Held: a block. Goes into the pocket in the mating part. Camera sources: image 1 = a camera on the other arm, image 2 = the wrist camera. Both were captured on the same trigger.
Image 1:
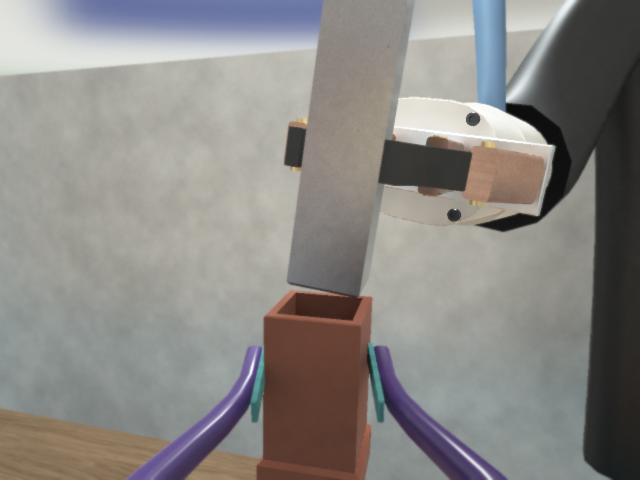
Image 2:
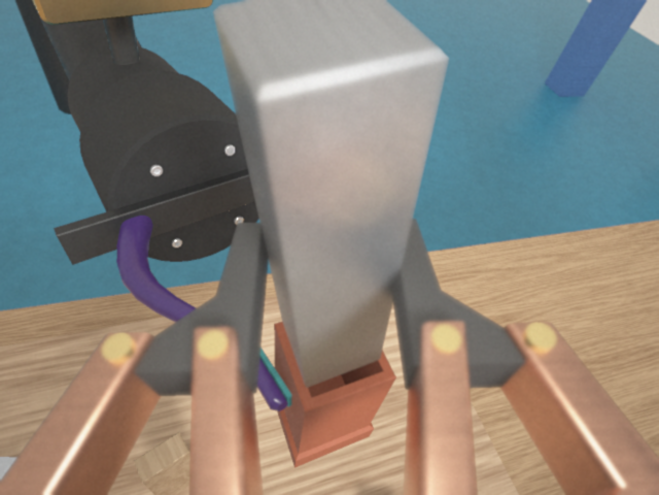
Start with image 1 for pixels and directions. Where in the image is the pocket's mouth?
(321, 305)
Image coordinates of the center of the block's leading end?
(329, 282)
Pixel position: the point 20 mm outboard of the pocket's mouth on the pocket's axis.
(323, 242)
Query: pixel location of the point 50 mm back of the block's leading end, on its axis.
(354, 117)
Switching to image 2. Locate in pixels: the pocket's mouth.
(333, 349)
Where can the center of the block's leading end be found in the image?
(329, 339)
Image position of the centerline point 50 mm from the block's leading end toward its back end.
(326, 226)
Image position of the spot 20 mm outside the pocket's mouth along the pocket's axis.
(341, 315)
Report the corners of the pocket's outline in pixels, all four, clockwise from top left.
(285, 328), (352, 307), (383, 371), (311, 397)
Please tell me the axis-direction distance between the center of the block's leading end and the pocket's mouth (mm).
7.5 mm
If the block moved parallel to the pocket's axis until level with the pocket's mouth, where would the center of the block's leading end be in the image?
(326, 351)
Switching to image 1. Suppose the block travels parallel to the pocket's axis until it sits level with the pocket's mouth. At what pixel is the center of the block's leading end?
(328, 306)
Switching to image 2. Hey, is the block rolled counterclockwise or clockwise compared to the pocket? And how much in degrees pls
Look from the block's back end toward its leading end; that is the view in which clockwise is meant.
clockwise, 1 deg
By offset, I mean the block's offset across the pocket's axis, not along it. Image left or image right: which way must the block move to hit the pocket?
Image right
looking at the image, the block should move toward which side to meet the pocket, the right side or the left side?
the right side
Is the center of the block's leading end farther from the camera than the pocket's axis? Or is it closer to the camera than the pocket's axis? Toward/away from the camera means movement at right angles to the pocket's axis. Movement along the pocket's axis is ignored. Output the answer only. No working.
closer
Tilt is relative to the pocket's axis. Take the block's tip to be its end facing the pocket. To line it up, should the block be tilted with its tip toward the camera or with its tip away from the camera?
Tilt it 4° with its tip toward the camera.
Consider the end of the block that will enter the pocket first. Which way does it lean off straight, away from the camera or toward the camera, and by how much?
Away from the camera, 4°
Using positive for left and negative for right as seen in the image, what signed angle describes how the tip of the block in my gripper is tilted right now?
-6°
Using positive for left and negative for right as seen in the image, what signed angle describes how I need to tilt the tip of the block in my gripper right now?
6°
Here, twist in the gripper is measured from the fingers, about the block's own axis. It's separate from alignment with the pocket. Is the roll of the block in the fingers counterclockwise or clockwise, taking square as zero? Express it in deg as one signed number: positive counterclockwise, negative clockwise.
20
